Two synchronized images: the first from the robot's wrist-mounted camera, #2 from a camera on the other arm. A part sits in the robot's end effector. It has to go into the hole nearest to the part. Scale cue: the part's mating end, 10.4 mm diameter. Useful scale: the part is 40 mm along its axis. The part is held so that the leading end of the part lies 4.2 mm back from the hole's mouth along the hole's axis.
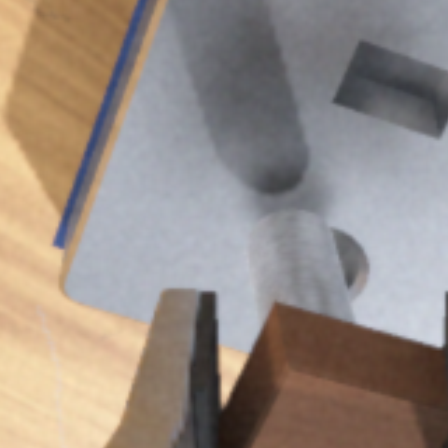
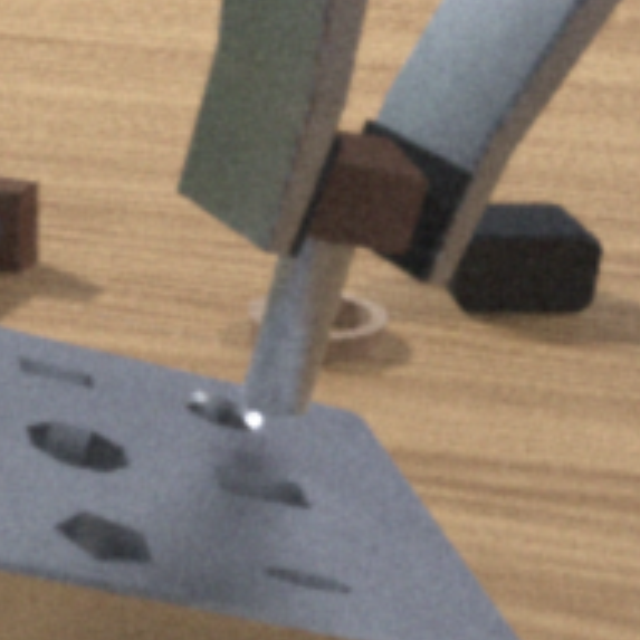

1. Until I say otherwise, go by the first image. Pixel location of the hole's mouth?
(316, 271)
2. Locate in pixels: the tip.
(288, 242)
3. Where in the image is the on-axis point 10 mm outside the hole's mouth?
(318, 318)
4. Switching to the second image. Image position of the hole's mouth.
(221, 411)
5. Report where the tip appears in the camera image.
(272, 408)
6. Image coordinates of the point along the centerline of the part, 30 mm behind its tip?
(326, 215)
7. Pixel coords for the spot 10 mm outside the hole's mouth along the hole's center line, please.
(243, 351)
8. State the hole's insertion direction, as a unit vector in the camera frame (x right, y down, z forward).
[-0.30, 0.86, 0.42]
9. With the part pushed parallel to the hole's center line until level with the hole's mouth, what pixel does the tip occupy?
(263, 433)
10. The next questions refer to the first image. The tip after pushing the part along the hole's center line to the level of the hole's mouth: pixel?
(288, 223)
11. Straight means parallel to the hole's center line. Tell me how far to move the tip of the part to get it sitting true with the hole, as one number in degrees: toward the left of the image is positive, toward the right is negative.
-6°
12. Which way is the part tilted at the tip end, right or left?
Left
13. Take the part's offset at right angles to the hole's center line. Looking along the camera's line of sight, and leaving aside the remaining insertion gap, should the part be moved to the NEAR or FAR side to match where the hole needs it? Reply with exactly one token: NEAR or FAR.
FAR
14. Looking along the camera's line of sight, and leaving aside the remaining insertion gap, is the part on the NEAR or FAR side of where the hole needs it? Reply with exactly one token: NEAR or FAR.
NEAR
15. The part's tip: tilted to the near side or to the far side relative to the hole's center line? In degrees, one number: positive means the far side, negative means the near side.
0
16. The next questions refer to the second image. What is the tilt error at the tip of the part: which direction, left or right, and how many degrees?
Right, 5°
